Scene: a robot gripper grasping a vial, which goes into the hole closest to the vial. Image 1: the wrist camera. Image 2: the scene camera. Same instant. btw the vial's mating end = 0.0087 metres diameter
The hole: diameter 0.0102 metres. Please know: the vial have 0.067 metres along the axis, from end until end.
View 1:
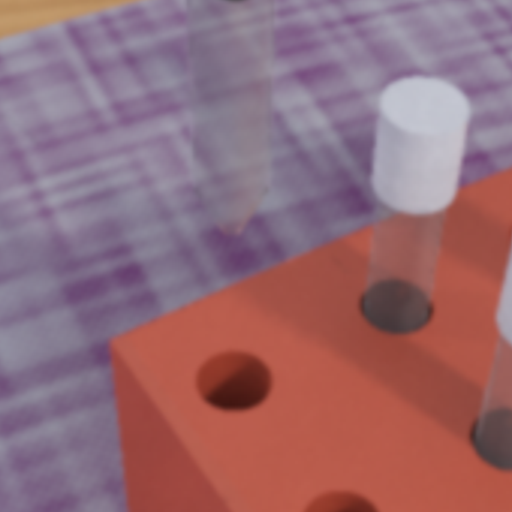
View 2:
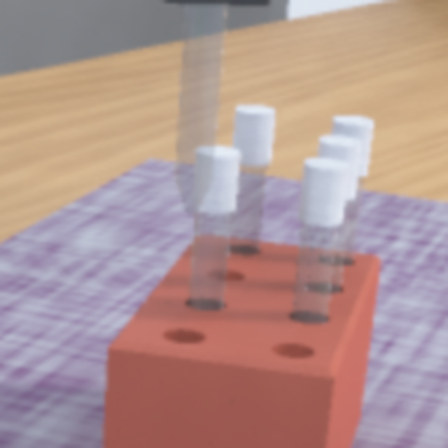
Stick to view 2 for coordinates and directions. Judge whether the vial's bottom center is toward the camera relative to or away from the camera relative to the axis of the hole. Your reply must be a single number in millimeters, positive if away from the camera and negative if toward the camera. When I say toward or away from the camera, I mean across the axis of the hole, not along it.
0
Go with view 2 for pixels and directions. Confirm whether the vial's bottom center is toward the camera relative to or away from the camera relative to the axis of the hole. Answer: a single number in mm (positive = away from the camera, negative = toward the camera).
0
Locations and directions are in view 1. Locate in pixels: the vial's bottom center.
(231, 228)
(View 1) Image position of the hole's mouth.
(234, 380)
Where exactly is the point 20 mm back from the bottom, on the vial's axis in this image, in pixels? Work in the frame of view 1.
(231, 101)
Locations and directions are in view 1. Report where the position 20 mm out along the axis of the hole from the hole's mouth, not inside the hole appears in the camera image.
(234, 280)
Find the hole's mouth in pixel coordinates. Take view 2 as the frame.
(184, 336)
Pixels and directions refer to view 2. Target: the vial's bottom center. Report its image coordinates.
(191, 213)
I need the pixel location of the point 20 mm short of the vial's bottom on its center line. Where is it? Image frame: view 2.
(197, 122)
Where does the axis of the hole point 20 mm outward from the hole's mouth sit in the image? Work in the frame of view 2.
(190, 252)
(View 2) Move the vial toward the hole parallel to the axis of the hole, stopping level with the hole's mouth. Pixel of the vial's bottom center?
(182, 336)
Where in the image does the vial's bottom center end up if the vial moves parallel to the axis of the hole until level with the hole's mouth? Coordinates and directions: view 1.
(230, 379)
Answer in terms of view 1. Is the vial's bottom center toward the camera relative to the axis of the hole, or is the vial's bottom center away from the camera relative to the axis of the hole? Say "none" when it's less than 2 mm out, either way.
none
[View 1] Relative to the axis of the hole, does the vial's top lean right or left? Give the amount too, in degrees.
0°
